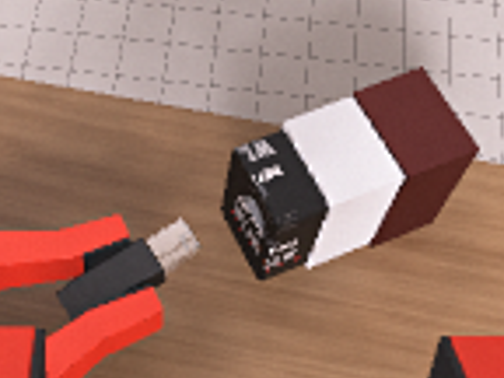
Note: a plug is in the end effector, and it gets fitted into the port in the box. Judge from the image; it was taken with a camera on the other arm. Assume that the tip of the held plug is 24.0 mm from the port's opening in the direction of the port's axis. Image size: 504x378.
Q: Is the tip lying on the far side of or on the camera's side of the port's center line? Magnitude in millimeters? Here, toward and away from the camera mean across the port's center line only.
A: Unclear from this view: somewhere between 15.0 mm to the camera's side and 1.0 mm to the far side. I'd look again from closer, or from another side.

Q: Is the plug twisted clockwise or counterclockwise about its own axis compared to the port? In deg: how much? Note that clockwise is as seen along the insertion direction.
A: Unclear from this view: probably between 7 degrees clockwise and 41 degrees counterclockwise. I'd look again from closer, or from another side.

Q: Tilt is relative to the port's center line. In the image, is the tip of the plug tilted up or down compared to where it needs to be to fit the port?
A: up

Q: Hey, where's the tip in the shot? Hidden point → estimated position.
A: (192, 235)

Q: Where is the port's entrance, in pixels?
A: (254, 213)

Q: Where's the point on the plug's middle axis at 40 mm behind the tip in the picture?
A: (92, 297)

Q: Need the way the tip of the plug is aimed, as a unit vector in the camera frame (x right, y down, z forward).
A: [0.85, -0.53, 0.07]

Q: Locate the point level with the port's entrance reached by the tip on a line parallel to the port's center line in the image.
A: (255, 210)
